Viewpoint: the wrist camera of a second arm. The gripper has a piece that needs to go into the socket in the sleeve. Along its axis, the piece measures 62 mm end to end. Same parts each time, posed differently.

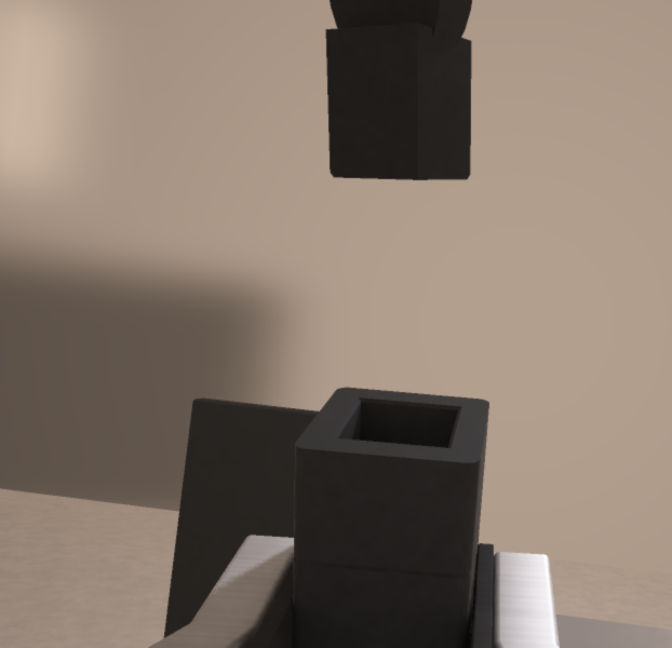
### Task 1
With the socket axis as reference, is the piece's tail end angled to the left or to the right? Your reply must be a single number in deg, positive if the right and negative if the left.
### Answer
-3

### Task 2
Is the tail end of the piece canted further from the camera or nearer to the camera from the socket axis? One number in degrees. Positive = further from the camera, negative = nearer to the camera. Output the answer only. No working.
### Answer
3

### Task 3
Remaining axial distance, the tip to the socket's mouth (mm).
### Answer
24.5 mm

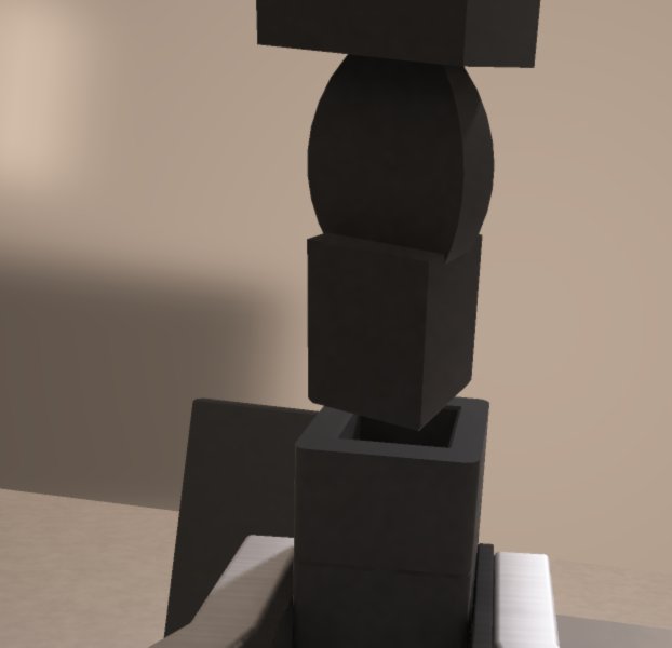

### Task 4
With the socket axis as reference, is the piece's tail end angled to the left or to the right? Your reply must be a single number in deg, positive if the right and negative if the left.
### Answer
0

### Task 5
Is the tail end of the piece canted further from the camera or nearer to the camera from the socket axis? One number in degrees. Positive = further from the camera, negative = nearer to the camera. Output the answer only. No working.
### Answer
-6

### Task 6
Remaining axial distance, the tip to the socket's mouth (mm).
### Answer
7.6 mm

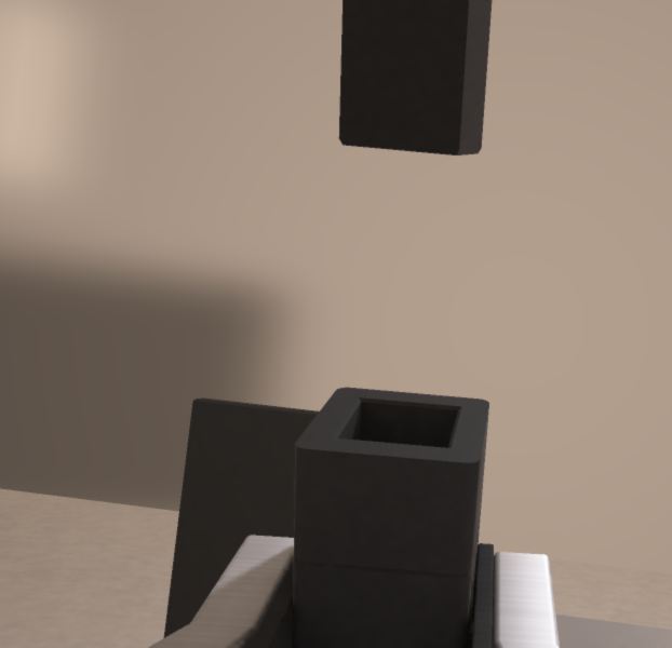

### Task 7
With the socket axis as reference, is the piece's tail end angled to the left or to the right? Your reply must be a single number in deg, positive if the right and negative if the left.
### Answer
0

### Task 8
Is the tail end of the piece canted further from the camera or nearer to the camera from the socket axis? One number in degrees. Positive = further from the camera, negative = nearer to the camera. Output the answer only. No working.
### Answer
0

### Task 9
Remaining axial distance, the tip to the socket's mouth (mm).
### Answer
27.7 mm

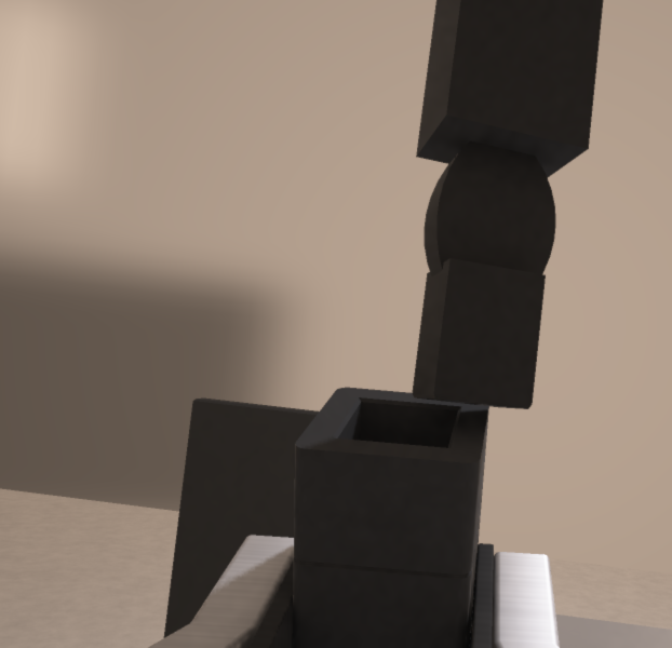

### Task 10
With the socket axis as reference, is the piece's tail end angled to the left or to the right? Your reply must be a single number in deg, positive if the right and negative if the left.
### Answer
3

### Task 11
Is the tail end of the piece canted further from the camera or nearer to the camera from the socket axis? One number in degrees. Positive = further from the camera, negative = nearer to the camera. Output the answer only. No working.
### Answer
21

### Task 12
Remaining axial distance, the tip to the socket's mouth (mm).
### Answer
2.4 mm

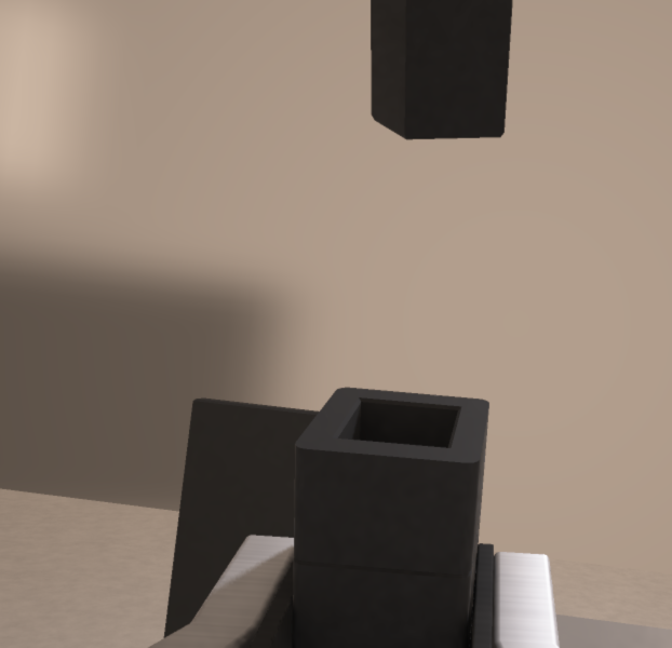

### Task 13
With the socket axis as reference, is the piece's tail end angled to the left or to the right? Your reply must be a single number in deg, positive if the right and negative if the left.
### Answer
-2

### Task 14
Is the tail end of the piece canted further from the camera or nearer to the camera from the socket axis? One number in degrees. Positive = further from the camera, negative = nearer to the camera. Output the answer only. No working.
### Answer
-10

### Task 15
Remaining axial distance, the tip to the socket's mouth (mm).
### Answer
29.7 mm

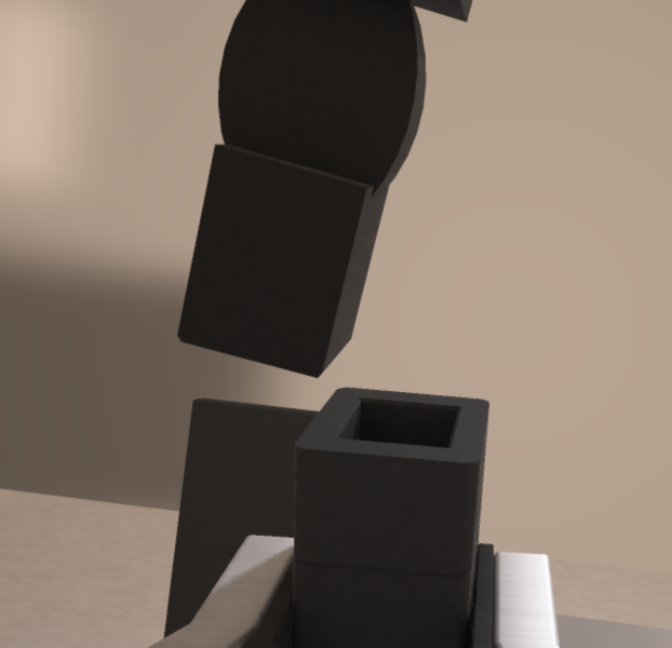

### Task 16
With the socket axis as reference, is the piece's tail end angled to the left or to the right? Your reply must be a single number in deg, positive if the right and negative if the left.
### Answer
11

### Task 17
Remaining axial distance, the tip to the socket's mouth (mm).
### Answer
13.0 mm

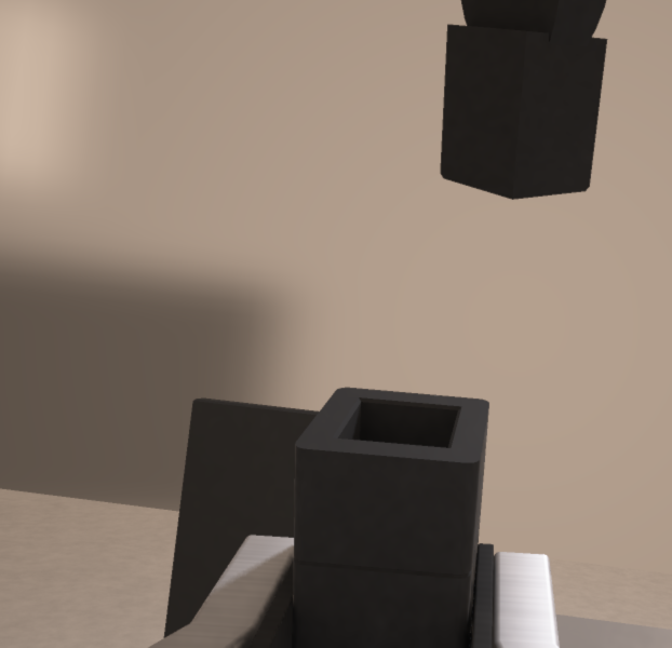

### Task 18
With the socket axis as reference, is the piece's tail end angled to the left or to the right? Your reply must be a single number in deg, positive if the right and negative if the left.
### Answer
0

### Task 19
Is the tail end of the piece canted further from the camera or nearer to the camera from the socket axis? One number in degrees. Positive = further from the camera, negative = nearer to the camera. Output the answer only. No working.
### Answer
-7

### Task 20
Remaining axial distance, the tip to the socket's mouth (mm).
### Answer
25.1 mm

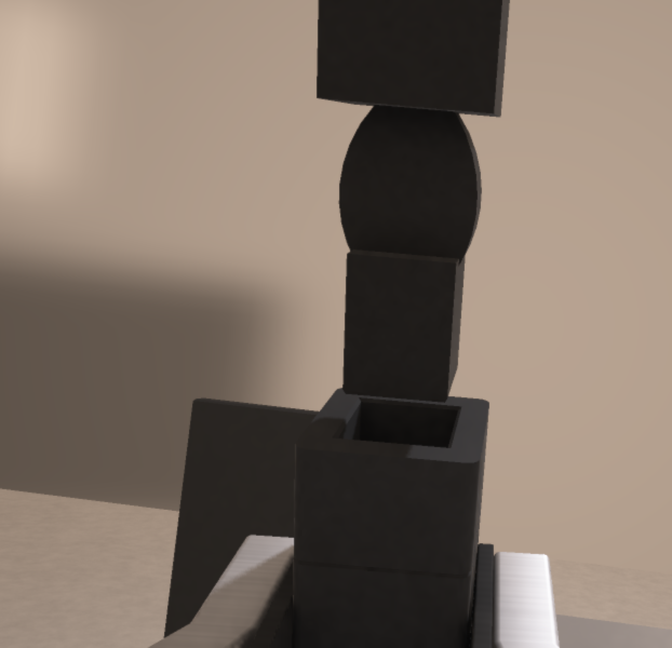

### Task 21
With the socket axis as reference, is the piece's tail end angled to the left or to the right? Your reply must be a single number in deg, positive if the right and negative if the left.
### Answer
0

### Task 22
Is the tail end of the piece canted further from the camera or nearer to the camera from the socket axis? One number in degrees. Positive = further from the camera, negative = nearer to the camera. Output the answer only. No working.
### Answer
0

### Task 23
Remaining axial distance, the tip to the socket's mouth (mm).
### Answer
4.2 mm
